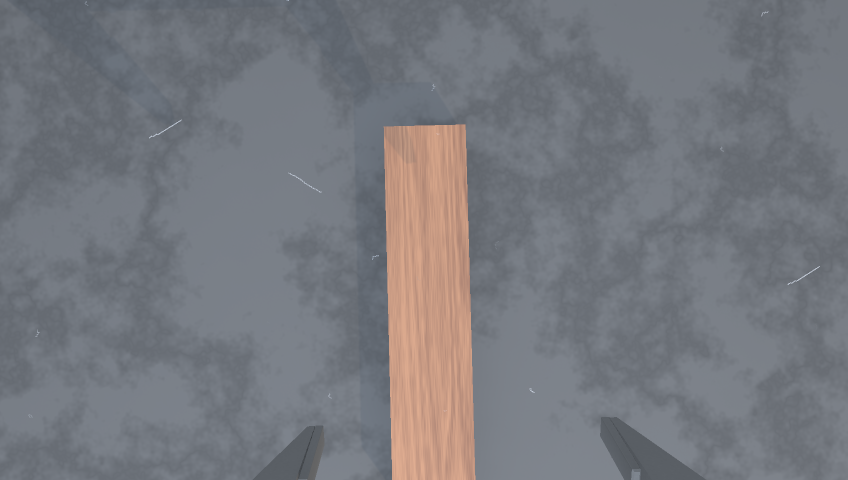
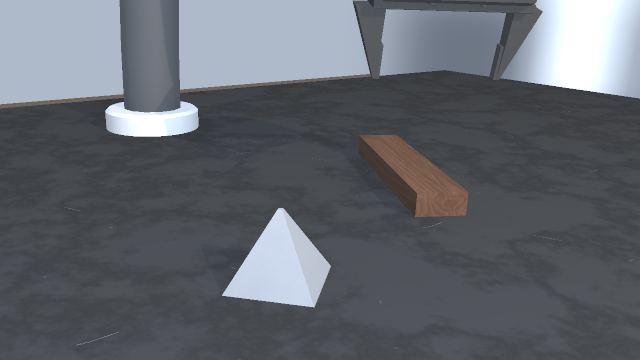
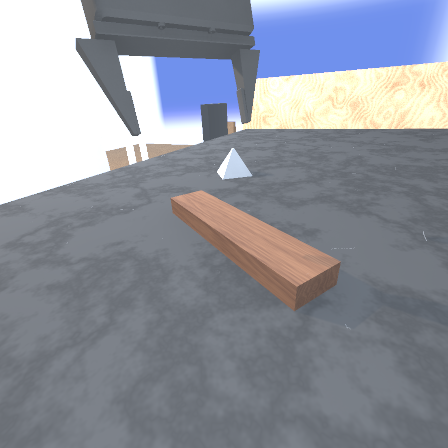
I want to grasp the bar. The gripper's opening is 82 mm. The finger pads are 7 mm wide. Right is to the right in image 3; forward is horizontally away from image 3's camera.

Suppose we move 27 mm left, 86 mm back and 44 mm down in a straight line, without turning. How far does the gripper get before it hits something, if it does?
All the way
